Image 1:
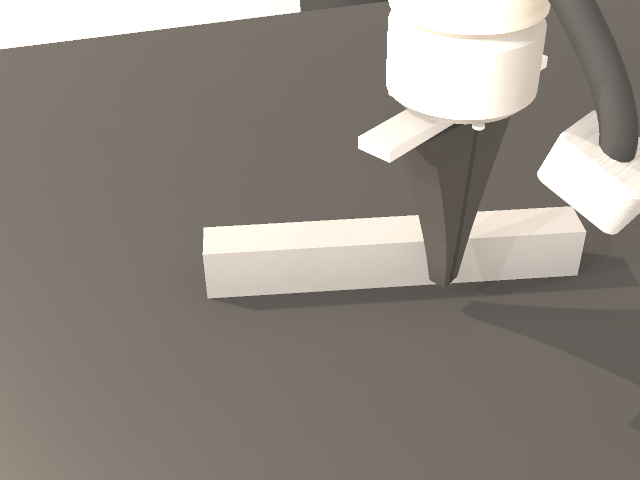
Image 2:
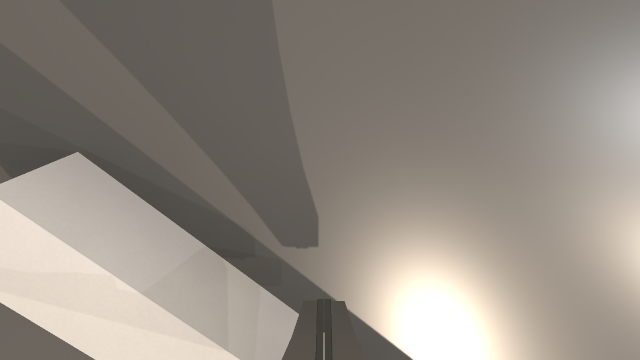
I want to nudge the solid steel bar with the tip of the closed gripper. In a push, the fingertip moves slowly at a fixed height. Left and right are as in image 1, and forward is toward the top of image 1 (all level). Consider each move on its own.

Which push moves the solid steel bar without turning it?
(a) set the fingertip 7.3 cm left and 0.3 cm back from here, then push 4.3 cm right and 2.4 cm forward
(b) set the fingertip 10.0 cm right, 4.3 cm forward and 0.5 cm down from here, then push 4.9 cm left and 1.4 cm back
(b)

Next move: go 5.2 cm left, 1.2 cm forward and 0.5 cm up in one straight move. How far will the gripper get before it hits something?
About 2.1 cm

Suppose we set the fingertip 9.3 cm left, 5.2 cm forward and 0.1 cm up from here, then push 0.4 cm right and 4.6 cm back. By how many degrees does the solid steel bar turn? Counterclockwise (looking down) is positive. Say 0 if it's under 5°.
16

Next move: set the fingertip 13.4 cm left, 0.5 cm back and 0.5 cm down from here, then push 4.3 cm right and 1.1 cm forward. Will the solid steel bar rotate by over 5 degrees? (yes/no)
no

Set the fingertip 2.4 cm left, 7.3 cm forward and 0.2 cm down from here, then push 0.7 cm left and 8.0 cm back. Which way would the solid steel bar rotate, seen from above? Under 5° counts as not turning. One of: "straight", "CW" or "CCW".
CCW

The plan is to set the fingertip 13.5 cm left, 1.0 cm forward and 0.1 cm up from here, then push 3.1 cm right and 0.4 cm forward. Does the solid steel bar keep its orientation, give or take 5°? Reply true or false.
true

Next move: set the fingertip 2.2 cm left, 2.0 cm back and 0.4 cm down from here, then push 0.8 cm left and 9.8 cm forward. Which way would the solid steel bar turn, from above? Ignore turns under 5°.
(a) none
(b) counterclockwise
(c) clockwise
c

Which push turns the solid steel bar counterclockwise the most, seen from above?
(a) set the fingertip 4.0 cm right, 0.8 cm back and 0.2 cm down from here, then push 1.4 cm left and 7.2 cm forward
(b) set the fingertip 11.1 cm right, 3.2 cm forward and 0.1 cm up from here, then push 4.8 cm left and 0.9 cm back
(a)

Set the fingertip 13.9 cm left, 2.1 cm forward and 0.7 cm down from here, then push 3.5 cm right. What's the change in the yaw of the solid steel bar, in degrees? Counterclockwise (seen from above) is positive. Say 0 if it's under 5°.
0
